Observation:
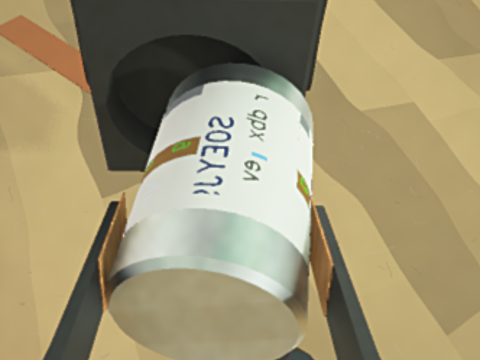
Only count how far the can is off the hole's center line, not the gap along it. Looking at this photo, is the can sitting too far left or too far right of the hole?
It's sitting too far right.
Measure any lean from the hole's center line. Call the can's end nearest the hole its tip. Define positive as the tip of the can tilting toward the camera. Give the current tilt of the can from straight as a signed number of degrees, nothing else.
-4
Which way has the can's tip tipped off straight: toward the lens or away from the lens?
Away from the lens, by 4°.
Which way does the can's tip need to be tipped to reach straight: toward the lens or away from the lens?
Toward the lens, by 4°.
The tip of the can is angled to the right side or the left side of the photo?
It is angled to the right side.
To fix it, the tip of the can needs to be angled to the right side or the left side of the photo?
It needs to be angled to the left side.
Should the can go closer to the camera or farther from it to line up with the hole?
Closer
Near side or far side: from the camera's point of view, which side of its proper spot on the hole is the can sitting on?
Far side
